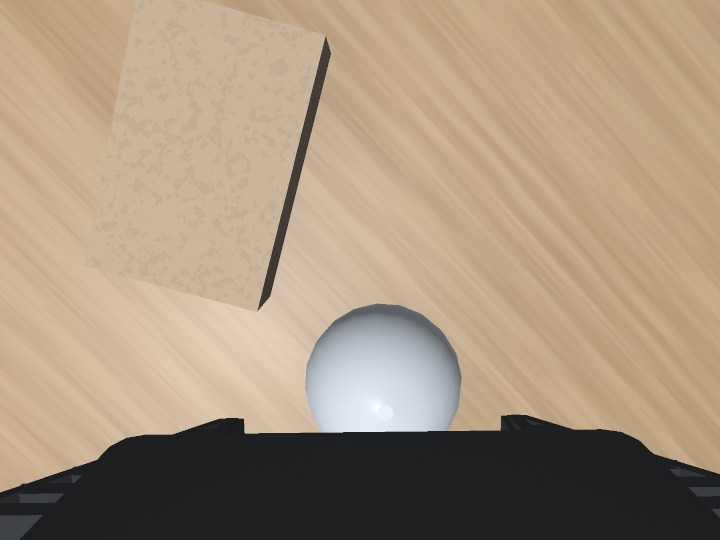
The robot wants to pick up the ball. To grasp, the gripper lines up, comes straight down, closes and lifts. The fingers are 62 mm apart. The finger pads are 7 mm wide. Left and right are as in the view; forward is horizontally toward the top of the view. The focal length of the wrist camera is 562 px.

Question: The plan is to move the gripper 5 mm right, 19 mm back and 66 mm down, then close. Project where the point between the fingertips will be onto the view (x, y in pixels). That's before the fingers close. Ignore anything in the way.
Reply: (384, 401)

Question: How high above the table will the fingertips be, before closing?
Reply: 14 mm

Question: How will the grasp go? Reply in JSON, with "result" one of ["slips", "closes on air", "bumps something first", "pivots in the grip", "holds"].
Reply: {"result": "holds"}

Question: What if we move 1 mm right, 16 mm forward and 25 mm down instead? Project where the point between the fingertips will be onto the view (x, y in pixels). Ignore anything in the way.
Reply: (374, 337)

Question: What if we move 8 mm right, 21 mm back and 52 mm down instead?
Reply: (394, 420)

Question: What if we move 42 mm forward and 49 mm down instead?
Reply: (371, 237)

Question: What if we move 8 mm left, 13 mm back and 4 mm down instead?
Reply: (340, 471)

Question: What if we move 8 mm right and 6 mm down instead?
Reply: (403, 417)

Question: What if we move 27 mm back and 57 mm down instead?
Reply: (370, 430)

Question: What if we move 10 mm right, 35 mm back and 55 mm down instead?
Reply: (398, 453)
